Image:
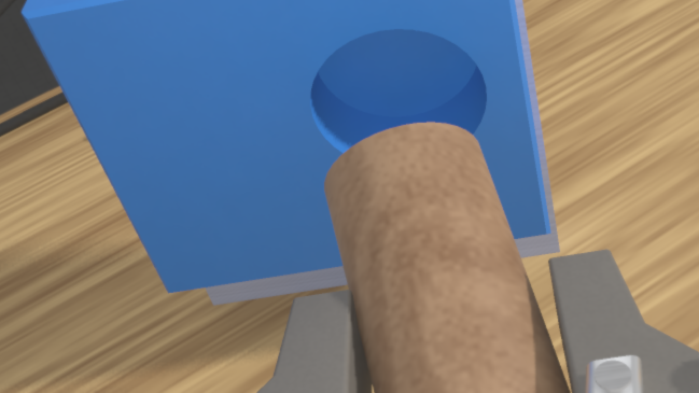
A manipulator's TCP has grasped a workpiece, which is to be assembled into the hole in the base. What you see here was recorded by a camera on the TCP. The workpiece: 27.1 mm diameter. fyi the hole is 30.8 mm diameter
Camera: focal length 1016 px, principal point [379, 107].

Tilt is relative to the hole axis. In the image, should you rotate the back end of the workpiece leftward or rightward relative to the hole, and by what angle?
Leftward, 12.3°

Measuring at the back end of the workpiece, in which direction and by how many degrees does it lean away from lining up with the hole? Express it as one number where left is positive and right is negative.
-12.3°

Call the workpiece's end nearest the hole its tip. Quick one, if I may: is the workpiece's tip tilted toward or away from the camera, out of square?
Toward

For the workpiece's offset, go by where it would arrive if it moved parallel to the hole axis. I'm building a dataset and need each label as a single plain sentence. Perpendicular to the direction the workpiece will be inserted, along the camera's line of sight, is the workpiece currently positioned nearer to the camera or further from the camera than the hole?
It is positioned further from the camera.

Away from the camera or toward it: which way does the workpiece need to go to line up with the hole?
toward

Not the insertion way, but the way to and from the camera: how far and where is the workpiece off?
5 mm too far from the camera
